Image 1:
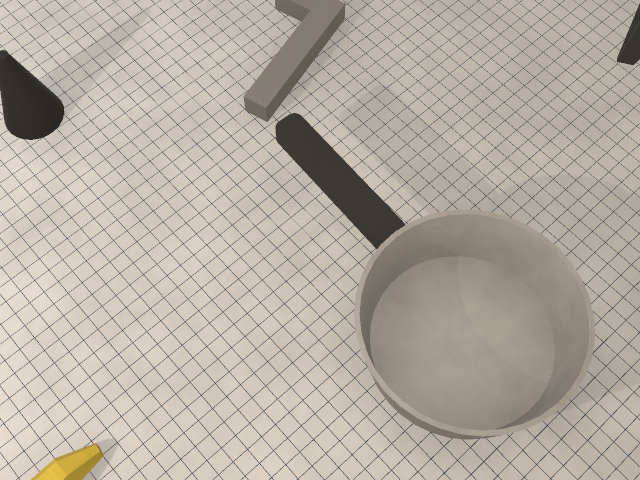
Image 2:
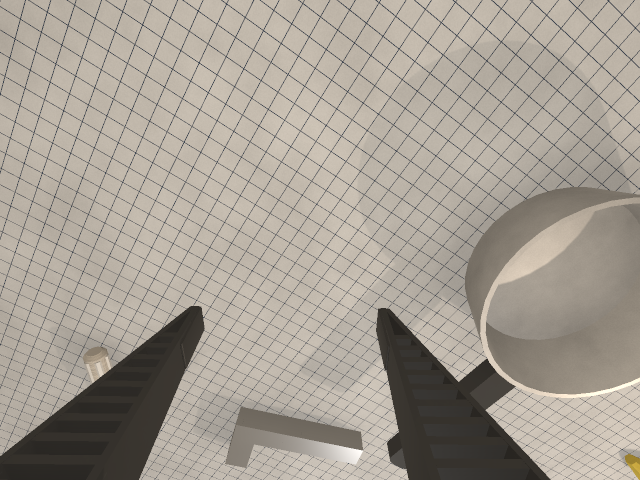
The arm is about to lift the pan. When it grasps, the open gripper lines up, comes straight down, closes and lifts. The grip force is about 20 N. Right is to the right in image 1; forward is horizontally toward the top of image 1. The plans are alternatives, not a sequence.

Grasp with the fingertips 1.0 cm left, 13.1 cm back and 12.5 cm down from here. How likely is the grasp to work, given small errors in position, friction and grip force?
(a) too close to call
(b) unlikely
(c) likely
b

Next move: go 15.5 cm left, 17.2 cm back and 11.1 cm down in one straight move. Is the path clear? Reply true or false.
false

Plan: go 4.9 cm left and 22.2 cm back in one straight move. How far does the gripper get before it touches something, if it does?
All the way

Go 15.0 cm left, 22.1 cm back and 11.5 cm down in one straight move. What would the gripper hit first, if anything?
The pan
